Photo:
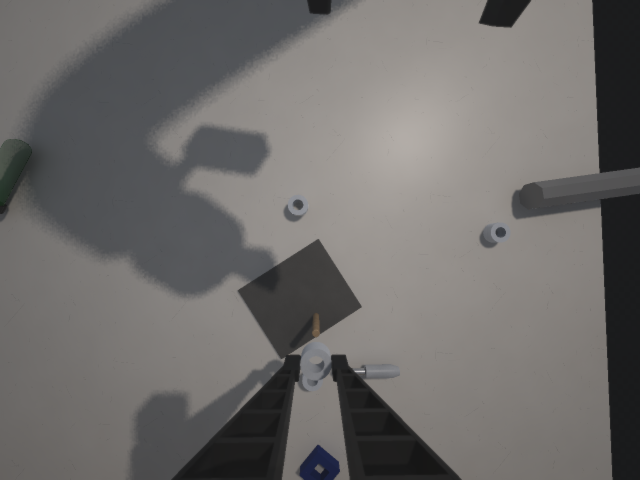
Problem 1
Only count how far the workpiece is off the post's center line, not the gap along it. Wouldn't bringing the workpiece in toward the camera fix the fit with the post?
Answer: Yes
